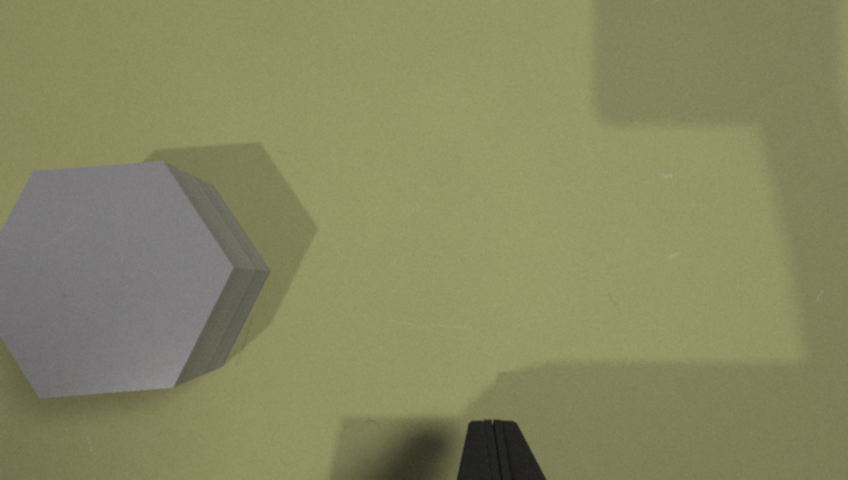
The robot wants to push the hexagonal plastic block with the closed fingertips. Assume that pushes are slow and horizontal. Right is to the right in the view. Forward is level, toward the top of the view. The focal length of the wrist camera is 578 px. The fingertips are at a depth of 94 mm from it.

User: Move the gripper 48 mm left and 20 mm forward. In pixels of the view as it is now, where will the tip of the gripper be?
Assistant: (195, 307)

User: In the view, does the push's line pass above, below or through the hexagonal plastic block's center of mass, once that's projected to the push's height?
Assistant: Through it

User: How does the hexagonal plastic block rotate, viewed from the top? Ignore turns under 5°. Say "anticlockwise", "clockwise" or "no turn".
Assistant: no turn
